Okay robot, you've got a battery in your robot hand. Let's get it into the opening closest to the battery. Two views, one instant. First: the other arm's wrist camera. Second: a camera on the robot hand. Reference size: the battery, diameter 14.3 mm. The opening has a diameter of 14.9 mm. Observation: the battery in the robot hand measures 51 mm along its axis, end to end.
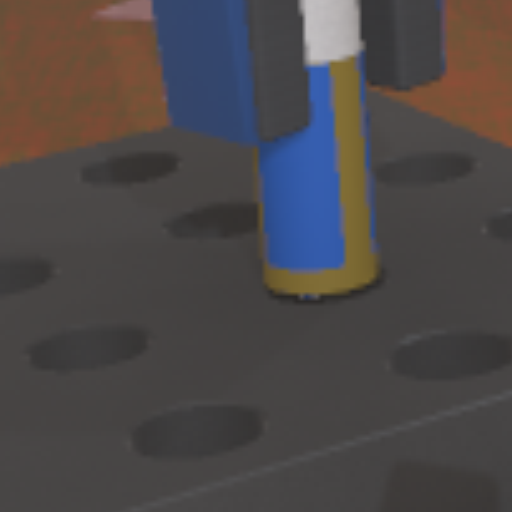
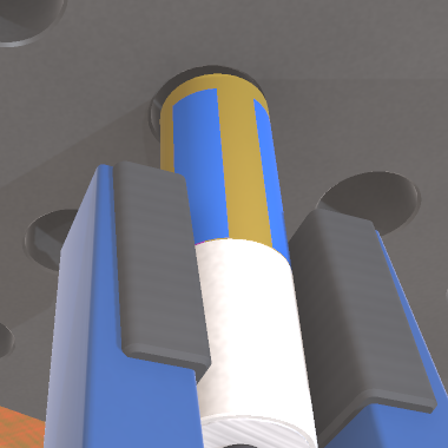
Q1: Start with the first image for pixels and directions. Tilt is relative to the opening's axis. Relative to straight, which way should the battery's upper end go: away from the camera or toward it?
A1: Its upper end should go toward the camera.
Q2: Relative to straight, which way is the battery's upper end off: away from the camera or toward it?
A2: Its upper end is off away from the camera.
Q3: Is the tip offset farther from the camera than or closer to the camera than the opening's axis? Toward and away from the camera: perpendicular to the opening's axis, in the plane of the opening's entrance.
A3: Closer
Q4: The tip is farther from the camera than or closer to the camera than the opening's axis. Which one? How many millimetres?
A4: Closer, 0.8 mm
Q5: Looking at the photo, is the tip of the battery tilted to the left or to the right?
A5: To the left.
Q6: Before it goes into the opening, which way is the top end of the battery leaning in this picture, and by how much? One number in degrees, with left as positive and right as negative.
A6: -2°
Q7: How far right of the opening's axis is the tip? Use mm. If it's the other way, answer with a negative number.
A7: -0.5
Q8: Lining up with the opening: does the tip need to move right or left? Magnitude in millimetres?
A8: Right, 0.5 mm
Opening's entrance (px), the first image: (325, 280)
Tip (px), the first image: (321, 279)
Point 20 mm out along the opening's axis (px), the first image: (308, 128)
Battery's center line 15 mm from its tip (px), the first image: (312, 163)
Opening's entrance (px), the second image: (206, 113)
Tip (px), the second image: (213, 116)
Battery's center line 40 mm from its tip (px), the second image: (232, 366)
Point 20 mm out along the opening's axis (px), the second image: (222, 221)
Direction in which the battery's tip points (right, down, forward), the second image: [0.05, -0.74, 0.67]
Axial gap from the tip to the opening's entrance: 0.5 mm
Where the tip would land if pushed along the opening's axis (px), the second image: (213, 113)
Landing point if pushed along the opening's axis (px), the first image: (322, 283)
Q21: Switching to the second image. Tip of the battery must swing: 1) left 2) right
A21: 1
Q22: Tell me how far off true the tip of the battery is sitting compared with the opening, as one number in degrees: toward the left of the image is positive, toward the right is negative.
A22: -3°
